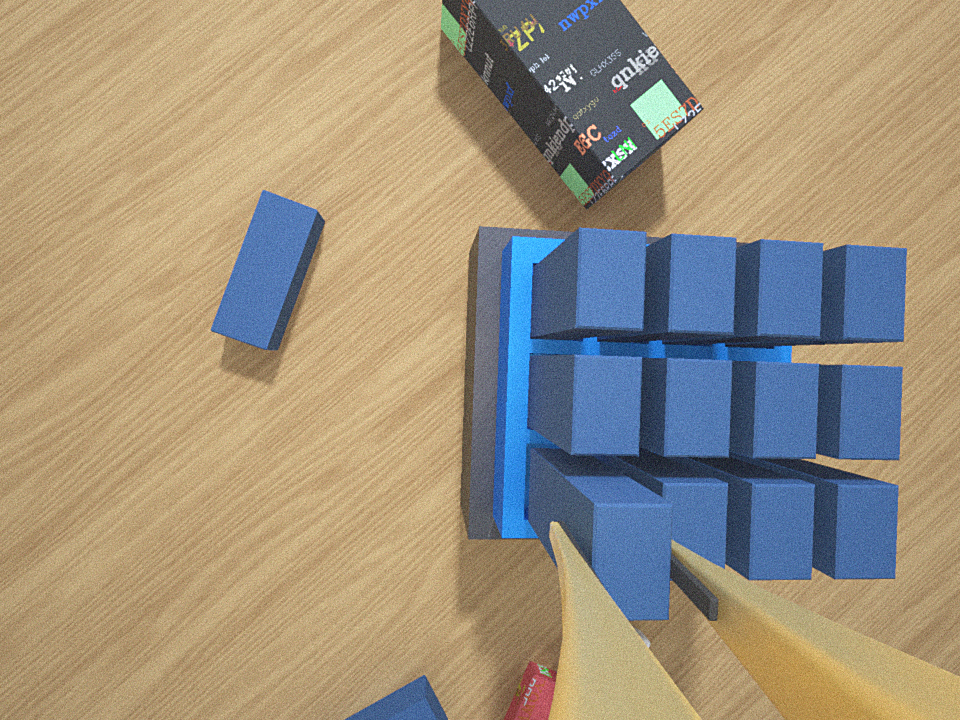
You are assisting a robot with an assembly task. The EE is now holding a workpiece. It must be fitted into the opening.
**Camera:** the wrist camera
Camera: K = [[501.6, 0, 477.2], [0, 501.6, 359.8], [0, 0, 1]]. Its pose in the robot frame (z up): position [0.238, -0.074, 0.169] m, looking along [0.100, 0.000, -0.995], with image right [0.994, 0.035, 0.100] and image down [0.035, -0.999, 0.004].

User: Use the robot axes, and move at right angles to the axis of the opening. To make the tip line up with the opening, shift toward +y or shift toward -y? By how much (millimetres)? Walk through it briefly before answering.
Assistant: Move to the right ≈ 0.3 mm, along [1.00, 0.04, 0.00]
Move toward the bottom of the picture ≈ 0.2 mm, along [0.04, -1.00, 0.00]
y: 0.3 × 0.04 + 0.2 × -1.0 = -0.2 mm
Final answer: 0.2 mm -y
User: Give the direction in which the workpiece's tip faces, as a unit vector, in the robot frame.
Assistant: [0.00, 0.00, -1.00]
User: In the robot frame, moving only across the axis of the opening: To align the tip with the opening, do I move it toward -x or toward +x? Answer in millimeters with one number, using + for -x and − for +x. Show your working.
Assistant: Move to the right ≈ 0.3 mm, along [1.00, 0.04, 0.00]
Move toward the bottom of the picture ≈ 0.2 mm, along [0.04, -1.00, 0.00]
x: 0.3 × 1.0 + 0.2 × 0.04 = 0.3 mm
Final answer: -0.3
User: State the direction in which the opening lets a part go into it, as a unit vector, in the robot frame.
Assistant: [0.00, 0.00, -1.00]
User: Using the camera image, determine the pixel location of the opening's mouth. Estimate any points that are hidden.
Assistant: x=551, y=481
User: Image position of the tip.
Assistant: x=554, y=484
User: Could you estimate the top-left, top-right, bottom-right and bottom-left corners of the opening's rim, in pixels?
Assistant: x=526, y=443, x=579, y=444, x=577, y=520, x=523, y=519
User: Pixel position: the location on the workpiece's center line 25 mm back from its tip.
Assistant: x=574, y=505
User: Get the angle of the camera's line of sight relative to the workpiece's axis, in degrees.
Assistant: 20
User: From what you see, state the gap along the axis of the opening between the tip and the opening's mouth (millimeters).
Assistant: 4.3
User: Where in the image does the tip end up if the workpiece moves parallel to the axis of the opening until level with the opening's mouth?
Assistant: x=551, y=481
